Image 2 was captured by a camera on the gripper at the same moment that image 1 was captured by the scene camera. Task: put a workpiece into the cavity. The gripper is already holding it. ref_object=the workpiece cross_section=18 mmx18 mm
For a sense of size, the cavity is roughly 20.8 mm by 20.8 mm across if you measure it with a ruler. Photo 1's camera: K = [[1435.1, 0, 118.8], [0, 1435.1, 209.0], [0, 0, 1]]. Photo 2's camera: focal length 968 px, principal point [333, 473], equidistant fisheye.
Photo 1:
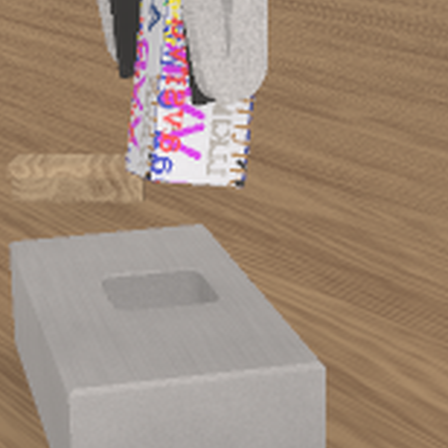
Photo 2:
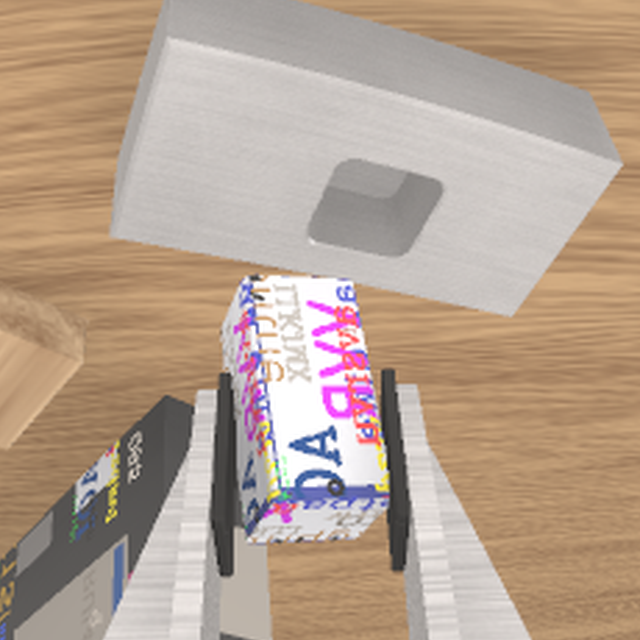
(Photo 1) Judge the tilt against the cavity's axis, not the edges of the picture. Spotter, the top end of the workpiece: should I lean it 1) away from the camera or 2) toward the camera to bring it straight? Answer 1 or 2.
2
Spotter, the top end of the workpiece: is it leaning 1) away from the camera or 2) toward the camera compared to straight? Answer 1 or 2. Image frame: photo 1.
1
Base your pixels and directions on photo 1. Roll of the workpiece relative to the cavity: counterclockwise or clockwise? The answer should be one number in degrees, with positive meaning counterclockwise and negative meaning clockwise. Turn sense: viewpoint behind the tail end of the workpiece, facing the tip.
4
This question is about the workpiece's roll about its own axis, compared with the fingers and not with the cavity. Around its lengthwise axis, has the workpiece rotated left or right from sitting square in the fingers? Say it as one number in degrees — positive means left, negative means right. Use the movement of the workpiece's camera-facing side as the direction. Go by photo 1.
18
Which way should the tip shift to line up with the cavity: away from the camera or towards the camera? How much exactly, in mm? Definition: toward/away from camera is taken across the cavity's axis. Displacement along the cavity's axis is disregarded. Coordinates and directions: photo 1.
17.6 mm away
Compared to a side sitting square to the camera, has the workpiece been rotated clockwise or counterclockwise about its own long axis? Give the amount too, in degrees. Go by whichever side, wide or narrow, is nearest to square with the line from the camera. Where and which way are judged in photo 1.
18° counterclockwise
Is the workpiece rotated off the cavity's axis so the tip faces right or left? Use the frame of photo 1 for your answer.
Left
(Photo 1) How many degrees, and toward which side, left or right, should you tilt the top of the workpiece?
7 degrees, left
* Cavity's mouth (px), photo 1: [159, 287]
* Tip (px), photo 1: [183, 178]
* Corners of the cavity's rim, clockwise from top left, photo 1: [98, 276], [197, 266], [223, 300], [117, 311]
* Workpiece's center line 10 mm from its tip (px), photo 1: [189, 123]
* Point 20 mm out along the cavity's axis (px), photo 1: [156, 190]
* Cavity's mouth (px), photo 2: [375, 212]
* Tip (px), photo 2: [284, 307]
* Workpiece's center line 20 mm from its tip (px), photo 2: [302, 420]
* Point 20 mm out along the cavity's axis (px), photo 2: [388, 290]
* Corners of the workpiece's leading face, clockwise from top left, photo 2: [243, 273], [356, 278], [321, 337], [217, 335]
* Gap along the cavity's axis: 27.2 mm
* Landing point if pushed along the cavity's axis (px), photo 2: [276, 196]
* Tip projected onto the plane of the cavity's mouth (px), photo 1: [187, 319]
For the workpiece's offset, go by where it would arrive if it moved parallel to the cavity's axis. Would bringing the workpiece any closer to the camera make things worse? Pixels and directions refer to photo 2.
Yes
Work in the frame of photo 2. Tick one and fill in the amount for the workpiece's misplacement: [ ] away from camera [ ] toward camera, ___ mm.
Toward camera, 6.7 mm
